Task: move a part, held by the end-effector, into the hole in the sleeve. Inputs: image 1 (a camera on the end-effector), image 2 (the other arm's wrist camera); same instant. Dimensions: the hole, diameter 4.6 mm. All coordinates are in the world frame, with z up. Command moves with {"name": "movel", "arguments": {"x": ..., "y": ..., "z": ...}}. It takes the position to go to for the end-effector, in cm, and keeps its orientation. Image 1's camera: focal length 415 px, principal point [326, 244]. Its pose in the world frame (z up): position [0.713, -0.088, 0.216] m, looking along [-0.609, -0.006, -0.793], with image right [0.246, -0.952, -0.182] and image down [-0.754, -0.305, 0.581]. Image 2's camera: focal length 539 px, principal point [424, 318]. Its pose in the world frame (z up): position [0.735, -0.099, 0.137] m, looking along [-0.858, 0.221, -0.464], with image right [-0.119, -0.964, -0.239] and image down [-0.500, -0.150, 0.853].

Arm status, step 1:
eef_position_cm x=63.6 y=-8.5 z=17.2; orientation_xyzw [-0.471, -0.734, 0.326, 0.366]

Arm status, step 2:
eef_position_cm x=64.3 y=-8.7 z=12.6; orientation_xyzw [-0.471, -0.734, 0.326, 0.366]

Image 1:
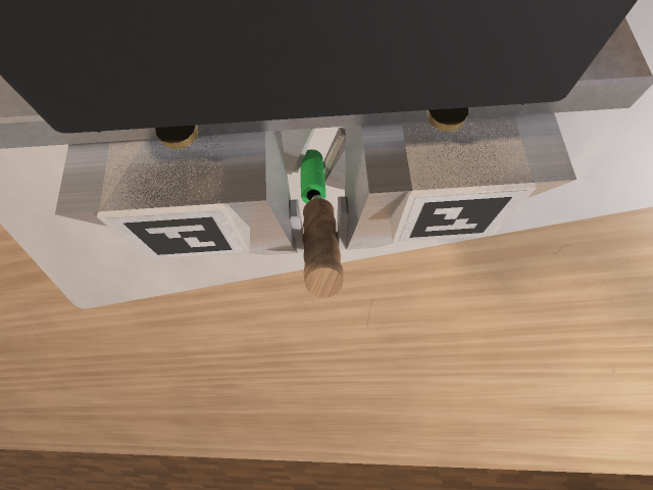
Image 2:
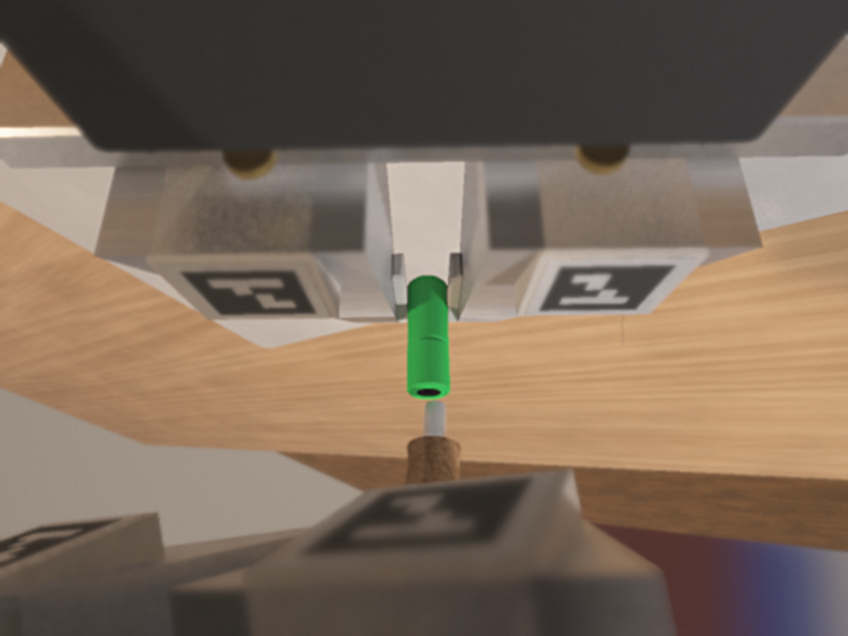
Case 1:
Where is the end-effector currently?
x=64.3 y=-8.7 z=12.6
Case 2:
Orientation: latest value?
[-0.471, -0.734, 0.326, 0.366]
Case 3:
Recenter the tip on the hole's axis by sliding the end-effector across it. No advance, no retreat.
{"name": "movel", "arguments": {"x": 64.3, "y": -8.6, "z": 12.6}}
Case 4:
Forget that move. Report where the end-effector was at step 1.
x=63.6 y=-8.5 z=17.2
